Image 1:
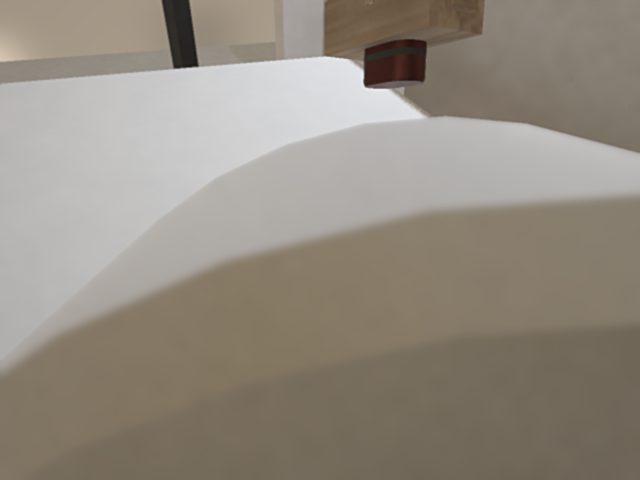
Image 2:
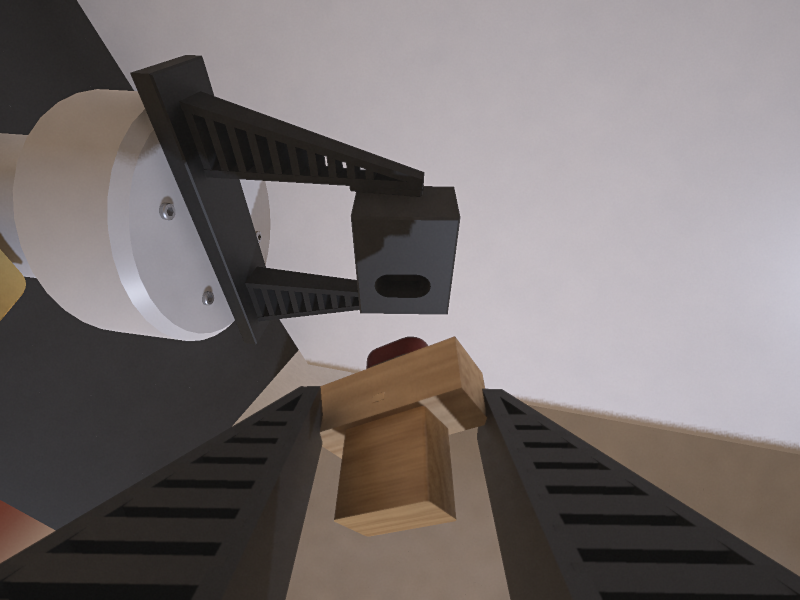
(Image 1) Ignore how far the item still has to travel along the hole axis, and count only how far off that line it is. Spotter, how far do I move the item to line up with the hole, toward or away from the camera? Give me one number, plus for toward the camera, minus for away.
-1.0 mm
